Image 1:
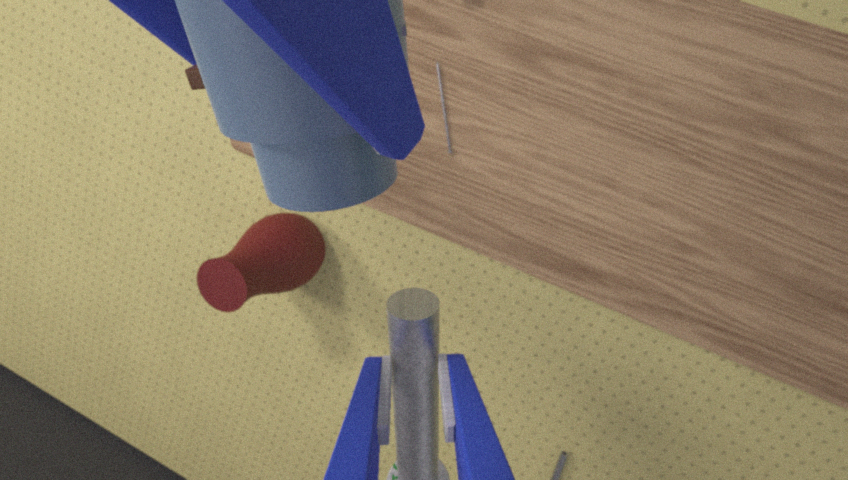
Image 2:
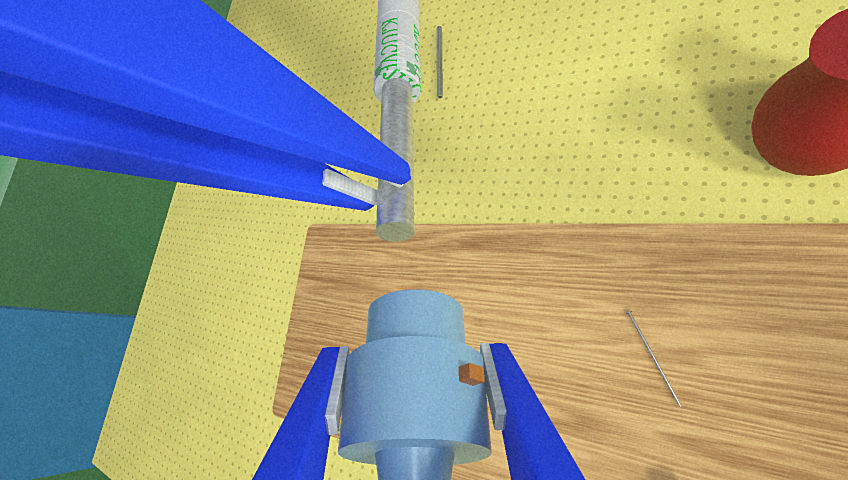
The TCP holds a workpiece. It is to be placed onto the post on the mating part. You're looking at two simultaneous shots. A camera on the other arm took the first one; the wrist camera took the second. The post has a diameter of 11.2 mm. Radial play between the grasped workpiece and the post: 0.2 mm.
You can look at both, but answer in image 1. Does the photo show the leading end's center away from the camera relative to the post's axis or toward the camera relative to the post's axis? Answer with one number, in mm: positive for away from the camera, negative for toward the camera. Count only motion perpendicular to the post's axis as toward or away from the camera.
-2.5
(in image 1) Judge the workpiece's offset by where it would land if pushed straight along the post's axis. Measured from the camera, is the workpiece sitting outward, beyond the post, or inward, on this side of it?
Inward
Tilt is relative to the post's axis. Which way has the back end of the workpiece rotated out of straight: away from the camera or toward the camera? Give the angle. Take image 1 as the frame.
Toward the camera, 4.5°
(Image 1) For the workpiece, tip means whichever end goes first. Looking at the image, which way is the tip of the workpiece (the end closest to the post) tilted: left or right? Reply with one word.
right
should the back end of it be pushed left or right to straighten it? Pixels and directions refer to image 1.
right
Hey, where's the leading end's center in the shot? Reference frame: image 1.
(333, 180)
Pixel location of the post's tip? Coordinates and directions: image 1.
(413, 303)
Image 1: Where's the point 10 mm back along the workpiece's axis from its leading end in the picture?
(321, 122)
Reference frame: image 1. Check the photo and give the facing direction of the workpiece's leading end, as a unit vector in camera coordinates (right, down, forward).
[0.08, 0.84, 0.54]
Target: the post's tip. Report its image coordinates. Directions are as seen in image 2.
(395, 232)
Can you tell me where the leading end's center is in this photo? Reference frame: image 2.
(415, 312)
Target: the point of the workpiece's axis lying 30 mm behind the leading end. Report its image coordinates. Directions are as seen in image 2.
(414, 457)
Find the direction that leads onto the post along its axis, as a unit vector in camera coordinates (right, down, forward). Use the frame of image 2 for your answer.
[-0.02, -0.86, 0.51]
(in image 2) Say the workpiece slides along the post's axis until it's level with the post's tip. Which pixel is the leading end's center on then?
(414, 208)
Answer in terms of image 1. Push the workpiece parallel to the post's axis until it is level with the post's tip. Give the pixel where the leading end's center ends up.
(349, 316)
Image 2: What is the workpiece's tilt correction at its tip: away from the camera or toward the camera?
The tip needs 6.1° toward the camera.
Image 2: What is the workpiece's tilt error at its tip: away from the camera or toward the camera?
The tip is off by 6.1° away from the camera.
